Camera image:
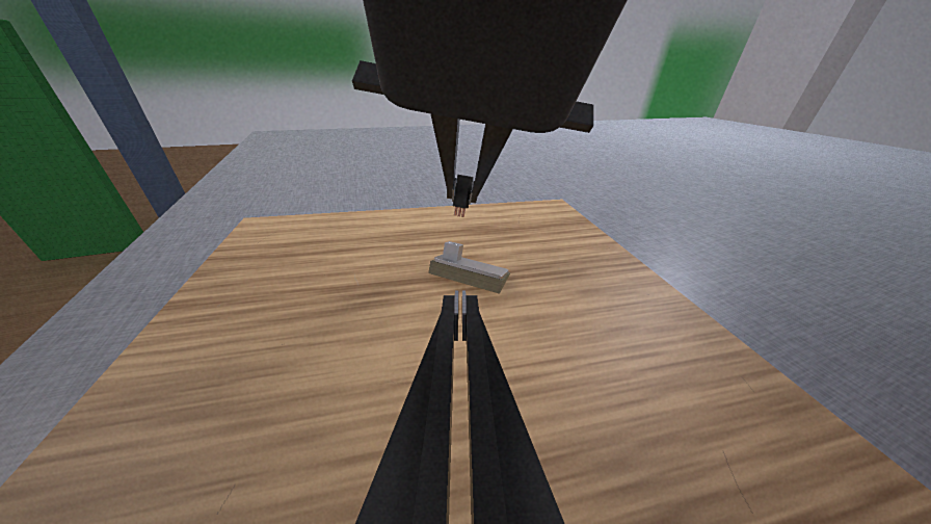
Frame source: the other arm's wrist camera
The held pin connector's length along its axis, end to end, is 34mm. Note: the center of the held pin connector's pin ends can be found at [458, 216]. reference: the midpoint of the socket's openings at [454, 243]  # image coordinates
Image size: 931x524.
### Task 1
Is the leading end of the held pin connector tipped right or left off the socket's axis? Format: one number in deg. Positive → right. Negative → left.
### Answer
0

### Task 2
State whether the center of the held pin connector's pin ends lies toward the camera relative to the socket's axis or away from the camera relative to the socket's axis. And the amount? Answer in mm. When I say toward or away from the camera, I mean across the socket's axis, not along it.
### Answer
Unclear from this view: probably between 8.0 mm toward and 12.0 mm away. I'd look again from closer, or from another side.

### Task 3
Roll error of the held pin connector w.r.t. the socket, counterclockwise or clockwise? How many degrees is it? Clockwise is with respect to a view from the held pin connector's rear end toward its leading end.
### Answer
Unclear from this view: probably between 40 degrees clockwise and 10 degrees counterclockwise. I'd look again from closer, or from another side.

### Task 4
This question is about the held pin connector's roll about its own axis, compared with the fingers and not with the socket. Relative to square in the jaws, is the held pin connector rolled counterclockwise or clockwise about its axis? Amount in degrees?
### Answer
Unclear from this view: probably between 30 degrees clockwise and 20 degrees counterclockwise. I'd look again from closer, or from another side.
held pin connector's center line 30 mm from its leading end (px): [464, 180]
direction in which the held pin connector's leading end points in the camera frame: [-0.17, 0.95, 0.25]
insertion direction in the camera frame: [-0.17, 0.95, 0.25]
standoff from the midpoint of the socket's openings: 24.2 mm
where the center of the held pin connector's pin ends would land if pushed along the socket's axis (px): [454, 243]
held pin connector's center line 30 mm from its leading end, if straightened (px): [464, 180]
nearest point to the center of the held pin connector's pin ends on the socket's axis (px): [458, 216]
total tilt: 0 degrees
